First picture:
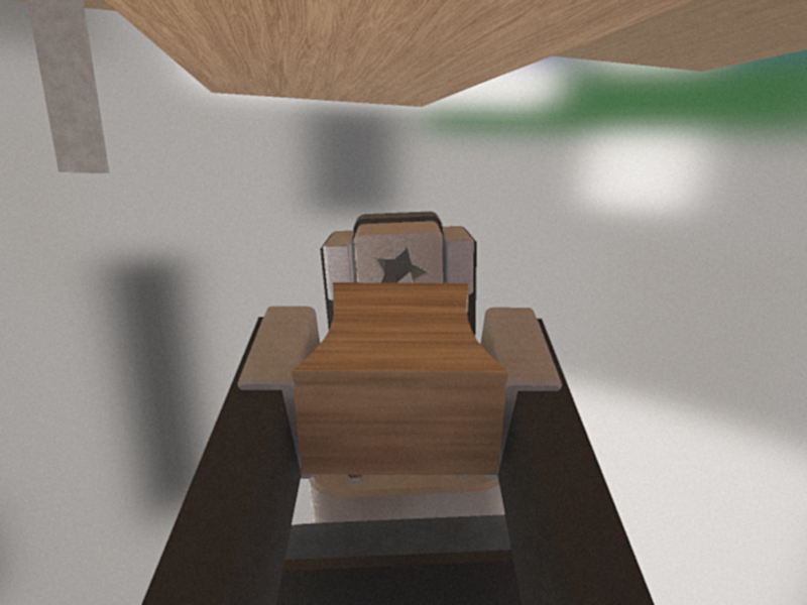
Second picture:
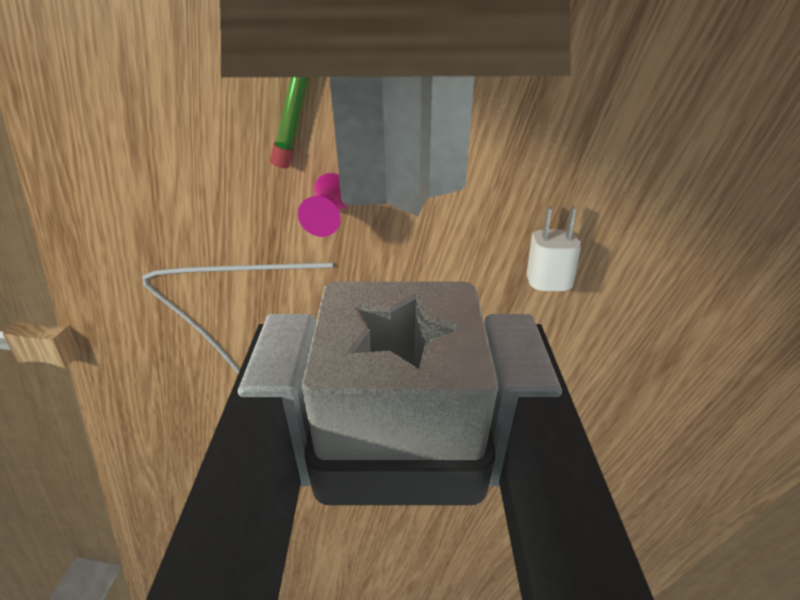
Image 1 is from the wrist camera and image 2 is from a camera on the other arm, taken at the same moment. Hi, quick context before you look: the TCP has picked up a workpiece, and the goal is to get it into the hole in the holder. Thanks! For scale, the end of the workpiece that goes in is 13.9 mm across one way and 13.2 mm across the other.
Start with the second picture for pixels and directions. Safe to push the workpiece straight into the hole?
No. Twist the workpiece 3° counterclockwise, as seen from its back end. Then slide it straight in.
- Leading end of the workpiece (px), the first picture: (400, 298)
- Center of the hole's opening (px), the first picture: (399, 273)
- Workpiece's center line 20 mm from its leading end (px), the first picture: (400, 334)
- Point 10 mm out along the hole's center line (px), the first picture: (400, 285)
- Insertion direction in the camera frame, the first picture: [-0.02, -0.36, 0.93]
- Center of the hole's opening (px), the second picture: (400, 327)
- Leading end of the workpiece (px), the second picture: (399, 189)
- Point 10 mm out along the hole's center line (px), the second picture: (400, 267)
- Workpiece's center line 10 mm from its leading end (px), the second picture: (398, 94)
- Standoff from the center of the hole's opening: 20.4 mm
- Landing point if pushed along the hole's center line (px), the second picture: (399, 327)
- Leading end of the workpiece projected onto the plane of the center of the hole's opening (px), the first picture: (399, 273)
